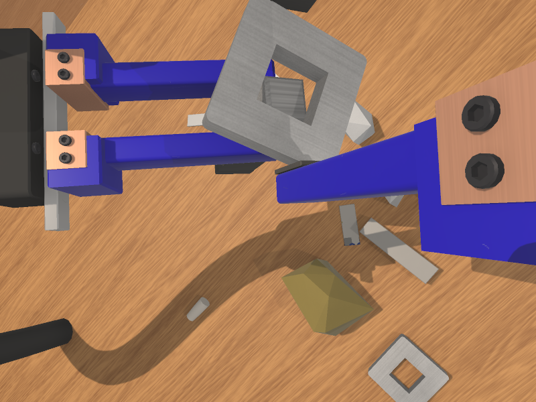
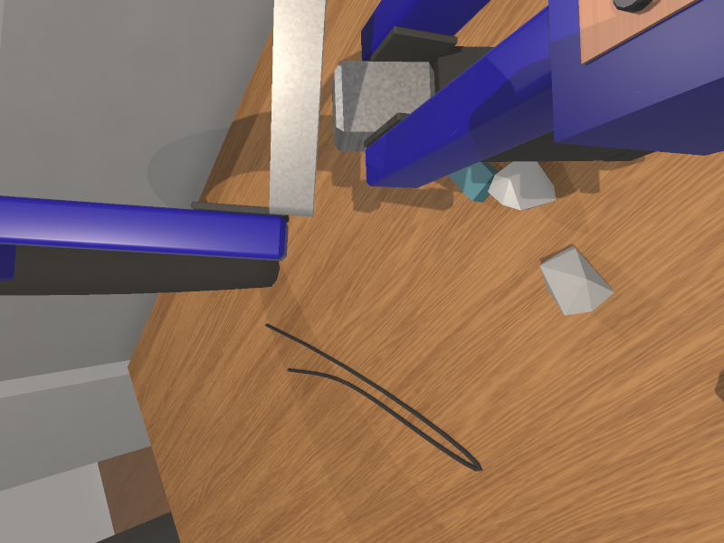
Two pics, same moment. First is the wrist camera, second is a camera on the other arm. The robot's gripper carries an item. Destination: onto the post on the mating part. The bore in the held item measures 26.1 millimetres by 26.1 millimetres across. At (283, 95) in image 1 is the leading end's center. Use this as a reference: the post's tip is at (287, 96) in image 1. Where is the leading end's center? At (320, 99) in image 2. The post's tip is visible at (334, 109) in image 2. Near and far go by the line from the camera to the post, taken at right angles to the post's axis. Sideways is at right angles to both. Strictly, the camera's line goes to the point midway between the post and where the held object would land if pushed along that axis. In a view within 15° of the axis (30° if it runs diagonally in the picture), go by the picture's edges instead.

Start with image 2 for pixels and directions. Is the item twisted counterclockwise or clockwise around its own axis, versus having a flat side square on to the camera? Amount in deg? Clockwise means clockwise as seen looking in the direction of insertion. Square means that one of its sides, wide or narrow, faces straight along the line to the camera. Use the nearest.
1° clockwise
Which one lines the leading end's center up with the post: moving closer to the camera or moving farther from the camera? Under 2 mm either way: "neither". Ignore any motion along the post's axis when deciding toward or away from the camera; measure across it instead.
Farther
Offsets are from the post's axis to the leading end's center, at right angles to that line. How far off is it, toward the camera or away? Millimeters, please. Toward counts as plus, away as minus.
+3.1 mm
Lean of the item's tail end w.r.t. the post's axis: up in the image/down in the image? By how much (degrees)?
5° up
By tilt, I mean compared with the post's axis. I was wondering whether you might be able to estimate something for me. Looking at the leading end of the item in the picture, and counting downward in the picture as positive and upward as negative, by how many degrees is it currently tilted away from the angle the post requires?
+5°
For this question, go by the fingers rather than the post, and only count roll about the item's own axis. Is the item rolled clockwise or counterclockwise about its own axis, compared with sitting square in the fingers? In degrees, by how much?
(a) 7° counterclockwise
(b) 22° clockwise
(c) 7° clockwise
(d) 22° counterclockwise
b
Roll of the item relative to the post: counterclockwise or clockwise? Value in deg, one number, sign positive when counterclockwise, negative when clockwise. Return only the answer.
-23
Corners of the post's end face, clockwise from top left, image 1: (269, 78), (301, 81), (305, 114), (272, 112)
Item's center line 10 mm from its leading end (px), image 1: (292, 87)
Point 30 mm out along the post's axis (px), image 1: (318, 63)
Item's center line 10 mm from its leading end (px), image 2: (286, 95)
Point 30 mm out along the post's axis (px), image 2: (236, 109)
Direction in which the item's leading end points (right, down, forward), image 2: [0.99, 0.06, 0.12]
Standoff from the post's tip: 0.44 cm
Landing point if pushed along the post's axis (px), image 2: (334, 99)
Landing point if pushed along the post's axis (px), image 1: (280, 99)
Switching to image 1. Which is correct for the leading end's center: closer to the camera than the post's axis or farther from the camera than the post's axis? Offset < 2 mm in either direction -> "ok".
Closer
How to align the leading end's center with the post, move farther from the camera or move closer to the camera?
Farther
